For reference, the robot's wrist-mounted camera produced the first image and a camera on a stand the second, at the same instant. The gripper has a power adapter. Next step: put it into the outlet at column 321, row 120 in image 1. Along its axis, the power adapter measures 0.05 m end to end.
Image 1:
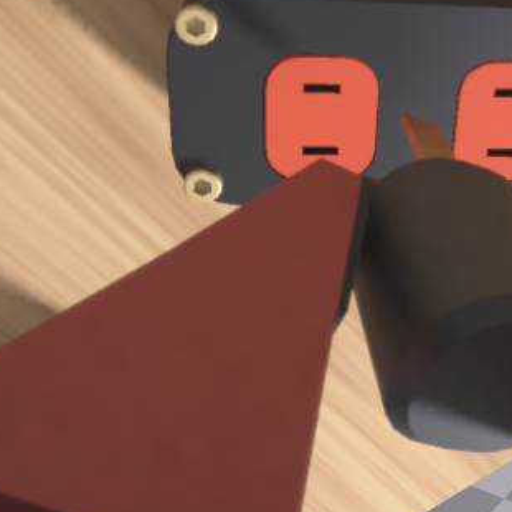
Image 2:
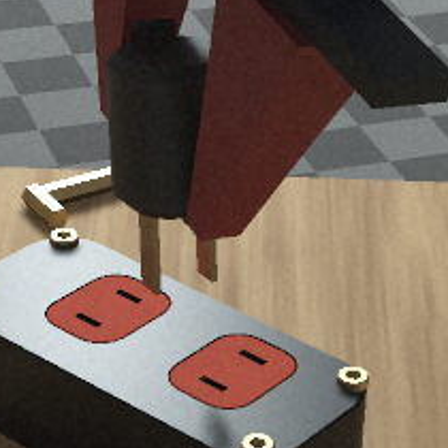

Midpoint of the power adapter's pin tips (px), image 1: (401, 152)
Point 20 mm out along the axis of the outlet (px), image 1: (322, 174)
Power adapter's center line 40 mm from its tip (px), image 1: (475, 328)
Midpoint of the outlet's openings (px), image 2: (233, 370)
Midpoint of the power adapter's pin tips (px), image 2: (179, 283)
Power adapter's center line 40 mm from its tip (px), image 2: (173, 98)
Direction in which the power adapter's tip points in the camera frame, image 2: [-0.01, 0.93, 0.37]
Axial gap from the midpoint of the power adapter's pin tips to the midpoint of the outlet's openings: 1.7 cm
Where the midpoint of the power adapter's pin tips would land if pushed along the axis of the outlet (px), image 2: (178, 351)
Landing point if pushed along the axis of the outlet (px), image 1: (392, 109)
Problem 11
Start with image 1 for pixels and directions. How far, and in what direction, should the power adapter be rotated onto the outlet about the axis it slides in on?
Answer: 22.4 degrees counterclockwise
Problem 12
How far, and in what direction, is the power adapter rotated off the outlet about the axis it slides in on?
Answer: 22.4 degrees clockwise
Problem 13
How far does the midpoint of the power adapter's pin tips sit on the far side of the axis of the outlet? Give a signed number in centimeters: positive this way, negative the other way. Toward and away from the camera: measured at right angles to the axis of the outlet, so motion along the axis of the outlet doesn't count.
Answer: -0.1
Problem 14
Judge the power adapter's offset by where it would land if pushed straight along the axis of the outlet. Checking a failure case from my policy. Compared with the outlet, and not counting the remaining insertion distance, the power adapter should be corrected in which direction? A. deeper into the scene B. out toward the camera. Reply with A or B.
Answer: A
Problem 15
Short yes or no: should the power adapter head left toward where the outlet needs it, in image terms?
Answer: Yes
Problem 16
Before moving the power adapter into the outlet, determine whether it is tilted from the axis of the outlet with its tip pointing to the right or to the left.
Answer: Left
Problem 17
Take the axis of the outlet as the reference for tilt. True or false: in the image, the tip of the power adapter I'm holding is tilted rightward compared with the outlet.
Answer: False
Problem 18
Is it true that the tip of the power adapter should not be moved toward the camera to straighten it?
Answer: Yes
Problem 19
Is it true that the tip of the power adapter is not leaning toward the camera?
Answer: No
